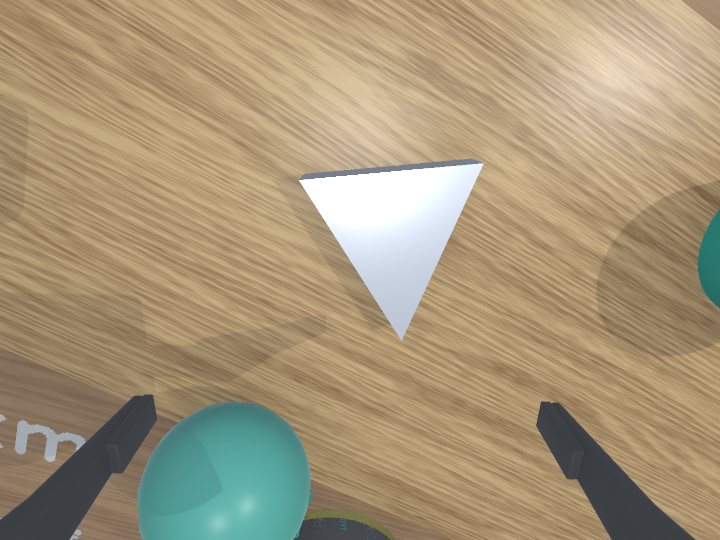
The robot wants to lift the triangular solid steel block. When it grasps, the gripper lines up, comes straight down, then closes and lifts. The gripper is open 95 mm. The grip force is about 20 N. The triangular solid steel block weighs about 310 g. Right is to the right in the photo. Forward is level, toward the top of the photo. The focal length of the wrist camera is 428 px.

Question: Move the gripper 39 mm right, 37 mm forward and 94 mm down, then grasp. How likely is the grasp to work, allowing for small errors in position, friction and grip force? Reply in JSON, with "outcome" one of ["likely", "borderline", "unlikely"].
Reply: {"outcome": "unlikely"}
